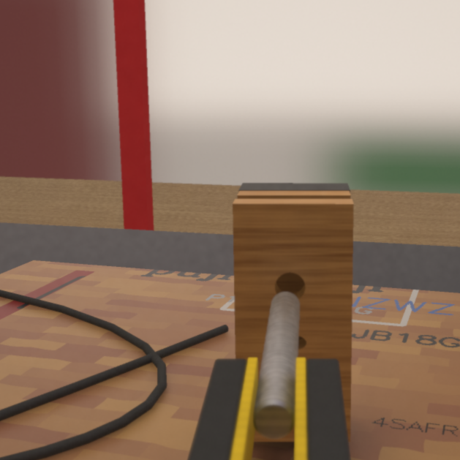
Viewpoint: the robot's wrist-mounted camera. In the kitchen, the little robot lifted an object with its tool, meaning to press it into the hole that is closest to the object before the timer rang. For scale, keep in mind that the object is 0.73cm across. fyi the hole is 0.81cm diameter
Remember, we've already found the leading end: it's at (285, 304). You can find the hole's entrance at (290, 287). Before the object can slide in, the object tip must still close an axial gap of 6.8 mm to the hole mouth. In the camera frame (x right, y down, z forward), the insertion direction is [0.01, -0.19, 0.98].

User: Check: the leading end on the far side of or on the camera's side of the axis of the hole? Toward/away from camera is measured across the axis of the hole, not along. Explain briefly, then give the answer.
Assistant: Leading end at (285, 304), hole at (290, 287)
Gap along the axis ≈ 6.8 mm
Pushed straight in, it lands at (286, 296)
Its miss has a component of 9.6 px away from the camera
Scale that way ≈ 3.63 px/mm
Offset = 9.6 / 3.63 = 2.6 mm
Answer: Far side
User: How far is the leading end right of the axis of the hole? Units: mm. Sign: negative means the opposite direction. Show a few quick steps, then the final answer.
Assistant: Leading end at (285, 304), hole at (290, 287)
Gap along the axis ≈ 6.8 mm
Pushed straight in, it lands at (286, 296)
Its miss has a component of 3.1 px left
Scale that way ≈ 3.78 px/mm
Offset = 3.1 / 3.78 = 0.8 mm
Answer: -0.8
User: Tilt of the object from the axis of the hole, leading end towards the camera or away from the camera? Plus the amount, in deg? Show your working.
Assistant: Leading end at (285, 304)
50 mm back along its center line: (276, 391)
If it were straight, that would be at (277, 390)
The difference has a component of 0.7 px away from the camera
At about 4.98 px/mm, that's 0.7 / 4.98 = 0.1 mm
Its back end leans asin(0.1 / 50) = 0° that way
Answer: 0°
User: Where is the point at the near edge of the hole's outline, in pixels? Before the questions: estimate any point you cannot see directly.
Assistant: (291, 272)
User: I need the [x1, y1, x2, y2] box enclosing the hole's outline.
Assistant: [275, 272, 305, 301]
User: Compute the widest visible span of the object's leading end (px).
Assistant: 24
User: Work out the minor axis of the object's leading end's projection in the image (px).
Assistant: 23
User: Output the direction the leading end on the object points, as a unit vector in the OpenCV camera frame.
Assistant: [0.01, -0.19, 0.98]
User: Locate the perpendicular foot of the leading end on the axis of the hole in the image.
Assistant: (289, 295)
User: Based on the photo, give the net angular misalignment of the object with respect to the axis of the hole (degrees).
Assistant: 0
